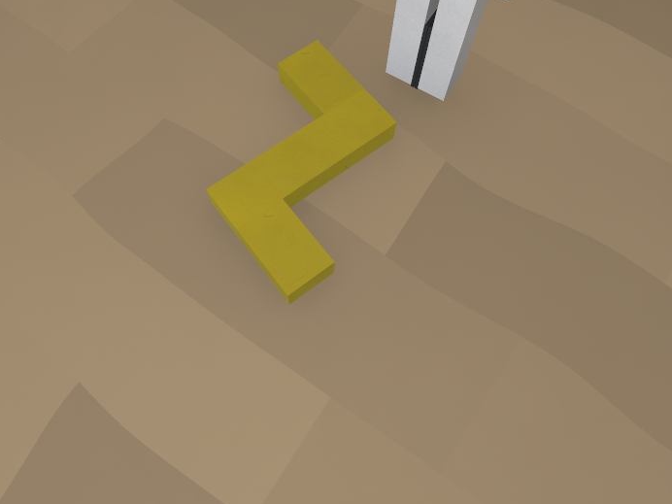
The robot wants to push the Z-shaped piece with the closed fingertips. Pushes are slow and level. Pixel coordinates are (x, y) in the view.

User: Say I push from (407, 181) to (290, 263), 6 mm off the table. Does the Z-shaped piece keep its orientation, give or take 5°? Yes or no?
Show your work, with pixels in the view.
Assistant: In the view, it goes mostly left.
The center of mass is at (304, 162).
The push's line passes below the center of mass.
Pushing left, below the center of mass, turns it clockwise.
Answer: No
